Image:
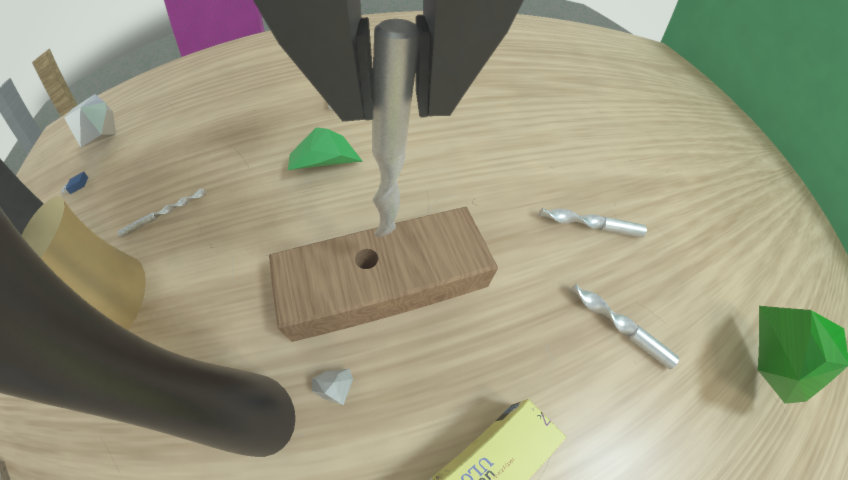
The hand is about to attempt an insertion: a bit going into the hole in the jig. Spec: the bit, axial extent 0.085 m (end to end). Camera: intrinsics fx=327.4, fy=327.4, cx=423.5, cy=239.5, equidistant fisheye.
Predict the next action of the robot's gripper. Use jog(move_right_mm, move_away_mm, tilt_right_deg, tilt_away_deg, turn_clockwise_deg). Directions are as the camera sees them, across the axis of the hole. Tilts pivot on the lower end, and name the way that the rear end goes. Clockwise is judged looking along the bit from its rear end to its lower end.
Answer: jog(-9.4, 3.3, -2, 5, 0)
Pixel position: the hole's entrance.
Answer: [366, 258]
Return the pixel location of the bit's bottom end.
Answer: [385, 230]
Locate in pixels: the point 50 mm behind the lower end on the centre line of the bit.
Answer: [389, 139]
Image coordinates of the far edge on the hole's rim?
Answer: [365, 248]
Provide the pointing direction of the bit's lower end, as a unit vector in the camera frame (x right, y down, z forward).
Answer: [-0.12, 0.48, 0.87]
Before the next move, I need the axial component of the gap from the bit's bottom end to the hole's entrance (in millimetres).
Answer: 26 mm
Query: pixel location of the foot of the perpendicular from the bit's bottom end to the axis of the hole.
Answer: [361, 226]
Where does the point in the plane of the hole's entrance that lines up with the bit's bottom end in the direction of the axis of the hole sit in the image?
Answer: [386, 262]
